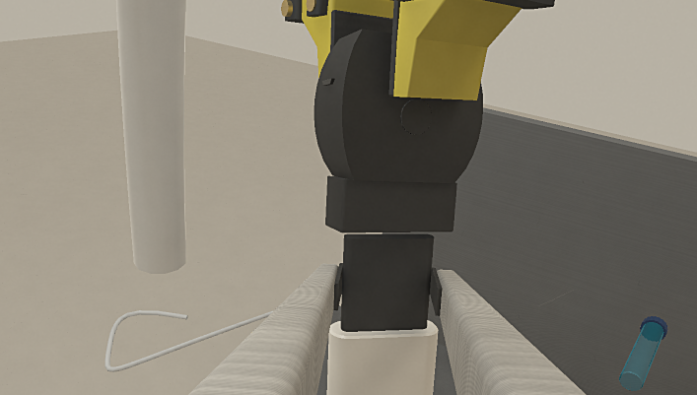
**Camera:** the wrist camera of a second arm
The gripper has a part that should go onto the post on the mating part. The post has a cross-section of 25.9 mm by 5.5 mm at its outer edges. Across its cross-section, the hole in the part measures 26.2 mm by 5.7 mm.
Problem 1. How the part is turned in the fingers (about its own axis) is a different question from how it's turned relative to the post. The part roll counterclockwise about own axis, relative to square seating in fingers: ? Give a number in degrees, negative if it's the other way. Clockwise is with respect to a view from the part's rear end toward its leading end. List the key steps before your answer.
Across its leading end, its midline runs from (332, 228) to (442, 228)
Square in the fingers, that would run from (338, 231) to (434, 226)
So it's rolled about 13° clockwise
=> -13
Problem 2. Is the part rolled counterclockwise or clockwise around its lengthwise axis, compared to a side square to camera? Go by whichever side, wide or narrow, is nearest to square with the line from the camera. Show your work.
Across its leading end, its midline runs from (332, 228) to (442, 228)
Square to the camera, that would run from (329, 224) to (450, 232)
So it's rolled about 26° counterclockwise
=> Counterclockwise
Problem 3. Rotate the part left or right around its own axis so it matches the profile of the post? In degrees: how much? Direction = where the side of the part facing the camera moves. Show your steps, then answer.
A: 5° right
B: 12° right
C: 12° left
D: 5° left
Across its leading end, its midline runs from (332, 228) to (442, 228)
Matched to the post, that would run from (329, 226) to (447, 230)
So it's rolled about 12° right
=> C
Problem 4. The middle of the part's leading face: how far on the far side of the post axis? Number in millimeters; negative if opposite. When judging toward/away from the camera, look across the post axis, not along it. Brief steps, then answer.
Leading end at (389, 228), post at (389, 236)
Gap along the axis ≈ 3.1 mm
Pushed straight on, it lands at (389, 239)
Its miss has a component of 3.0 px to the near side
Scale that way ≈ 0.88 px/mm
Offset = 3.0 / 0.88 = 3.4 mm
=> -3.4
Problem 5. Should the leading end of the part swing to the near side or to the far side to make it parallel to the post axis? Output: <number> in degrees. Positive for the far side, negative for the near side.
5
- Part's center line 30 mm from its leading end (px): (396, 118)
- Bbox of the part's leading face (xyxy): [324, 224, 454, 233]
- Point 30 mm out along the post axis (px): (395, 129)
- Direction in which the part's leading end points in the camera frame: [-0.06, 0.99, 0.16]
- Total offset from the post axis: 3.3 mm
